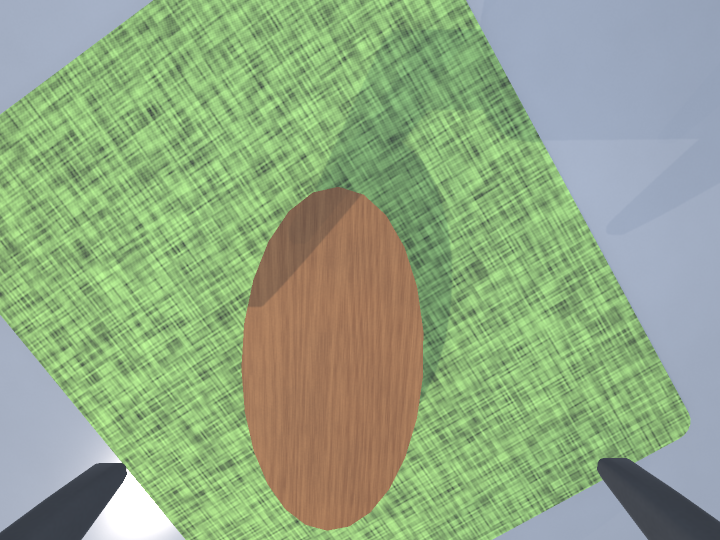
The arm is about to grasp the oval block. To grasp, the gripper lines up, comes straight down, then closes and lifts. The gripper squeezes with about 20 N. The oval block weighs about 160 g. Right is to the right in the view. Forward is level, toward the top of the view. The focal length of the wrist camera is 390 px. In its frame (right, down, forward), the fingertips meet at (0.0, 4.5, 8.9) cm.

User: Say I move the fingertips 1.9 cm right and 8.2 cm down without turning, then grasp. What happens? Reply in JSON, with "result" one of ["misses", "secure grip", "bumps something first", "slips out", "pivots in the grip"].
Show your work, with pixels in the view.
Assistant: Open fingertips: (282, 343) and (527, 341)
Their height above the table: 1.1 cm
Way in: a finger hits the oval block at (266, 369).
Answer: {"result": "bumps something first"}

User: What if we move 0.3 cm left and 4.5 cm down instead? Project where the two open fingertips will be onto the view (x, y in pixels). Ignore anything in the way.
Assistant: (195, 381) and (510, 378)

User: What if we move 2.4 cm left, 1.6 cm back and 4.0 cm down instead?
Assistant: (129, 432) and (447, 429)
